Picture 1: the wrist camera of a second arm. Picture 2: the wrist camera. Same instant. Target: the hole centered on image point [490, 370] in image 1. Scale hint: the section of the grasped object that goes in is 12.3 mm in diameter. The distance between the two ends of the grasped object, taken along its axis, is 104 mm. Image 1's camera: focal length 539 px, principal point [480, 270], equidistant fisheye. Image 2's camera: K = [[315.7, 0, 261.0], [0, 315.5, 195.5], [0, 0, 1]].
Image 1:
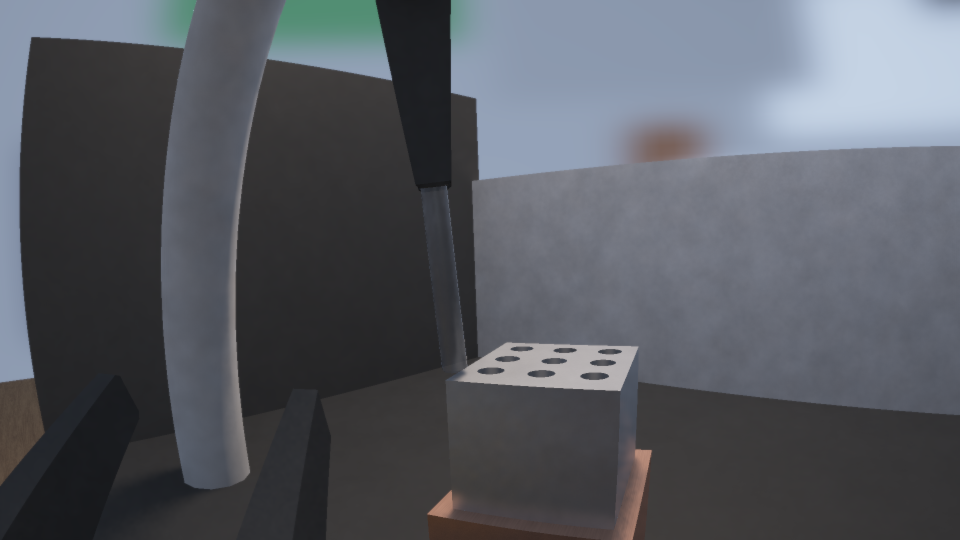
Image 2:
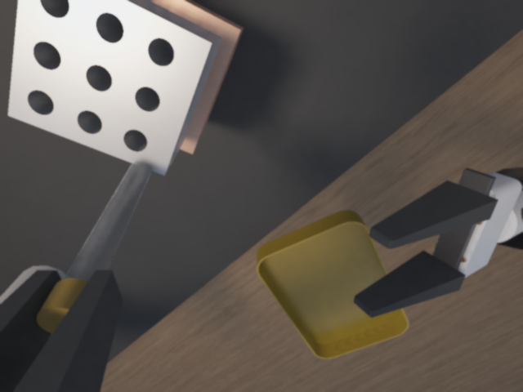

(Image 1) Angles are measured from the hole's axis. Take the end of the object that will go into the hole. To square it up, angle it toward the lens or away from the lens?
Toward the lens
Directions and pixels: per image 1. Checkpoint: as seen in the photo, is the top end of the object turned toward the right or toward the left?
left
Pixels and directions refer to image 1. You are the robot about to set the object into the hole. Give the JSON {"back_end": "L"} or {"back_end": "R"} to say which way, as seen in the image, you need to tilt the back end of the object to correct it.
{"back_end": "R"}
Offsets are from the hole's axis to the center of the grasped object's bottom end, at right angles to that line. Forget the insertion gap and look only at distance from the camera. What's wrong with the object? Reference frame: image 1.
Too close to the camera.
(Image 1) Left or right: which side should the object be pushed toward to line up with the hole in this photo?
right
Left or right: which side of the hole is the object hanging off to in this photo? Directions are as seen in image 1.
left
